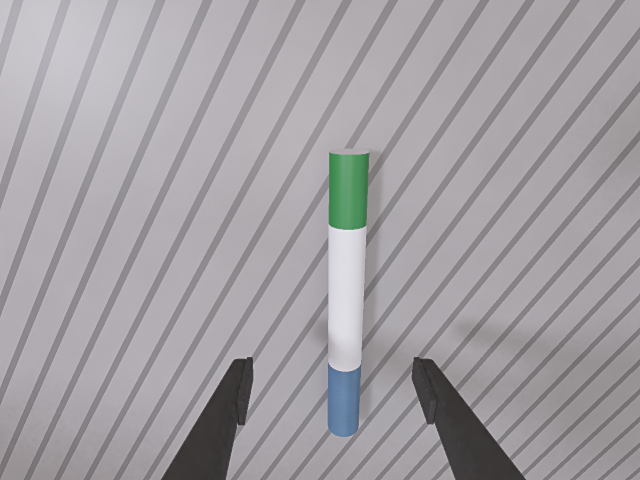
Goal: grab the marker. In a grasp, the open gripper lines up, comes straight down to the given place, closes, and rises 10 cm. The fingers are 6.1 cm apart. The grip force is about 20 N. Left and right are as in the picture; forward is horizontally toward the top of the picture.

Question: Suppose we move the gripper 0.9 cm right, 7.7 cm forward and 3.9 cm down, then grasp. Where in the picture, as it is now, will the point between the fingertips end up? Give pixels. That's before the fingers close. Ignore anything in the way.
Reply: [352, 148]

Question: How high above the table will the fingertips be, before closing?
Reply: 0.3 cm

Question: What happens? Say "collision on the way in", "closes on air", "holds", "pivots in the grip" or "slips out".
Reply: holds
